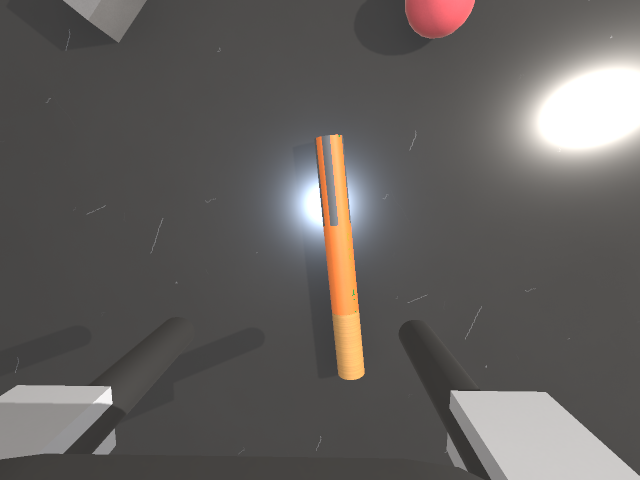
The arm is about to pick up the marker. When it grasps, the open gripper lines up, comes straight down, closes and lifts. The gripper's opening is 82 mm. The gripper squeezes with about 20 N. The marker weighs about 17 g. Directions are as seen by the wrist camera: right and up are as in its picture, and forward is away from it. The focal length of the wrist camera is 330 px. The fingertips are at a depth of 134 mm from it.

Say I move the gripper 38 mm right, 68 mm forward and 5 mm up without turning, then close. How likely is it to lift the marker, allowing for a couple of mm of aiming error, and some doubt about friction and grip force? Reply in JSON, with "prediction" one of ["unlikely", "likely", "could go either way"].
{"prediction": "could go either way"}

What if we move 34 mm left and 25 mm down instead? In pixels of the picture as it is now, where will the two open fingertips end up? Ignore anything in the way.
[112, 393] and [315, 395]

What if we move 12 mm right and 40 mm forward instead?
[247, 309] and [403, 311]

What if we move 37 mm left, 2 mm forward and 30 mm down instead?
[108, 401] and [307, 403]

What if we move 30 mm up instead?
[195, 256] and [398, 258]

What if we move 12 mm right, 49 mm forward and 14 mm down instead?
[250, 332] and [398, 333]

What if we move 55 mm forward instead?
[231, 304] and [375, 305]

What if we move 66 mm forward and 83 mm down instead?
[236, 437] and [372, 439]
